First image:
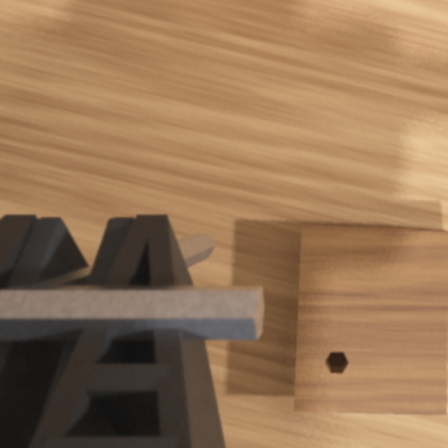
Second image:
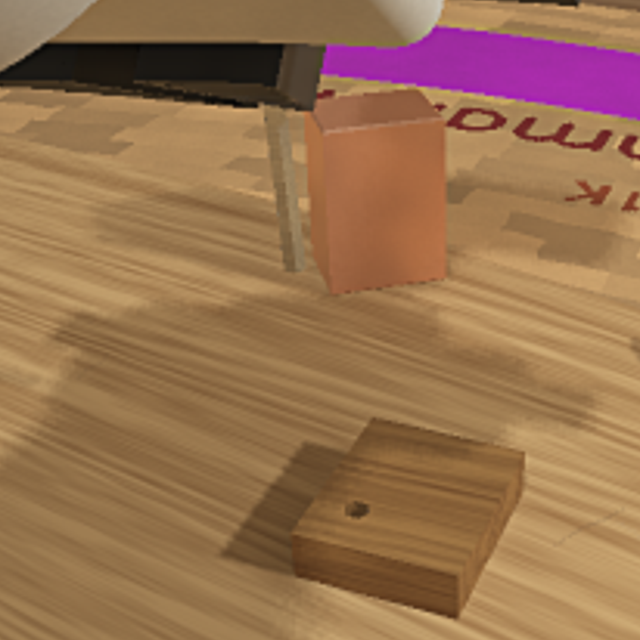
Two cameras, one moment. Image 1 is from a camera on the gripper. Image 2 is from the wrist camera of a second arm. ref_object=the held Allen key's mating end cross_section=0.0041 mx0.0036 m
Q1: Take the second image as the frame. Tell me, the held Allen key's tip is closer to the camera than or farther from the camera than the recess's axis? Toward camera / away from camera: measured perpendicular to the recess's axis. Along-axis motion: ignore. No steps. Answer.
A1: farther
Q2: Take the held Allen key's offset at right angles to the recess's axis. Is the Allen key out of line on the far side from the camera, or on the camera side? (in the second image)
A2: On the far side from the camera, 29.8 mm.
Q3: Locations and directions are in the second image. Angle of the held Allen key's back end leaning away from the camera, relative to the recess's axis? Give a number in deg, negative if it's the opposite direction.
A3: -1
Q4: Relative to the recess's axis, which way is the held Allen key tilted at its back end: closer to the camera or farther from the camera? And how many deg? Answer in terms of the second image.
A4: closer, 1 degree
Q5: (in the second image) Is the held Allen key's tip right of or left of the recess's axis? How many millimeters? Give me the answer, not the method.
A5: left, 7.8 mm
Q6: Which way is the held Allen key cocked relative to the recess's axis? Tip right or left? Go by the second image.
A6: right
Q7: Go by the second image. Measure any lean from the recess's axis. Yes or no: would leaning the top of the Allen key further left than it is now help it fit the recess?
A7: no
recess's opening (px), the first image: (336, 362)
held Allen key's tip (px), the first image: (201, 245)
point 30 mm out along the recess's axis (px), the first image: (333, 414)
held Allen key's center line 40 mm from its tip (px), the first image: (80, 294)
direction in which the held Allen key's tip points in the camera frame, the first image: [0.00, 0.06, 1.00]
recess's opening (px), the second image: (356, 509)
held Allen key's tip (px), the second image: (295, 268)
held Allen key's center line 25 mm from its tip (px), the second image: (278, 135)
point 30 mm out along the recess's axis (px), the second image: (350, 356)
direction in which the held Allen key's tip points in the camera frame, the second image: [0.08, 0.68, 0.73]
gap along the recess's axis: 29.4 mm
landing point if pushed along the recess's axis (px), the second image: (305, 409)
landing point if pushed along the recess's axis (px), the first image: (235, 234)
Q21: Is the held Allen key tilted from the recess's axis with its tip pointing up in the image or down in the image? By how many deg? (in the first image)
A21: up, 2 degrees
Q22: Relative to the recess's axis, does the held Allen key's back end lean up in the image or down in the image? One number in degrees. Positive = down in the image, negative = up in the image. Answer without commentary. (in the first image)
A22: 2
